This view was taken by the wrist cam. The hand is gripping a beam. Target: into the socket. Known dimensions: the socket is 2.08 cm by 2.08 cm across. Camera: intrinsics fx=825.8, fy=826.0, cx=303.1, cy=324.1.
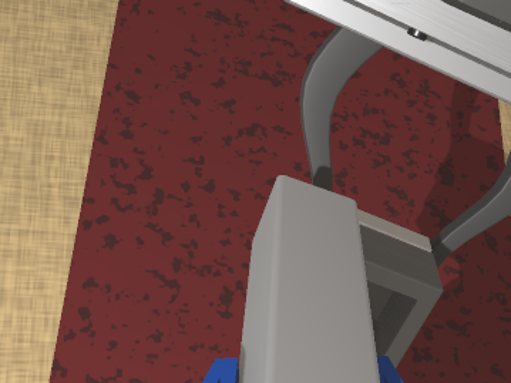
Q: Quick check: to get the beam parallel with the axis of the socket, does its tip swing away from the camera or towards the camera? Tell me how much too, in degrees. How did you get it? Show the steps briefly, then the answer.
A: If it were straight, the beam would be seen about 26° from end-on
It's seen about 26° from end-on
Its tail end leans 26 - 26 = 0°
Final answer: 0 deg
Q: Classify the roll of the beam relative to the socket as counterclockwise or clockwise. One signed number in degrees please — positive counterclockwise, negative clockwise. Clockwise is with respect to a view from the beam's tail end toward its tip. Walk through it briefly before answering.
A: Across its tip, its midline runs from (264, 210) to (342, 237)
Matched to the socket, that would run from (265, 208) to (341, 238)
So it's rolled about 3° counterclockwise
Final answer: 3
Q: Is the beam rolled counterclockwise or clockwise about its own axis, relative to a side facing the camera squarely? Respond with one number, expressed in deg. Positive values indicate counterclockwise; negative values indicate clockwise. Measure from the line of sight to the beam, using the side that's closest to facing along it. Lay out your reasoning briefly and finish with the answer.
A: Across its tip, its midline runs from (264, 210) to (342, 237)
Square to the camera, that would run from (262, 223) to (345, 223)
So it's rolled about 21° clockwise
Final answer: -21
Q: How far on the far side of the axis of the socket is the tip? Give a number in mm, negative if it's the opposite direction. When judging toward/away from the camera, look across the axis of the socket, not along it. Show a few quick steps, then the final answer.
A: Tip at (303, 223), socket at (364, 317)
Gap along the axis ≈ 5.6 mm
Pushed straight in, it lands at (303, 213)
Its miss has a component of 107.8 px towards the camera
Scale that way ≈ 3.44 px/mm
Offset = 107.8 / 3.44 = 31.3 mm
Final answer: -31.3
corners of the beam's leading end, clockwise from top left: (278, 173), (358, 201), (327, 270), (250, 245)
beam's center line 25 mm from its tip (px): (304, 275)
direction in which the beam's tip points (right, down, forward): [0.00, -0.54, 0.84]
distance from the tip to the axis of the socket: 34.2 mm
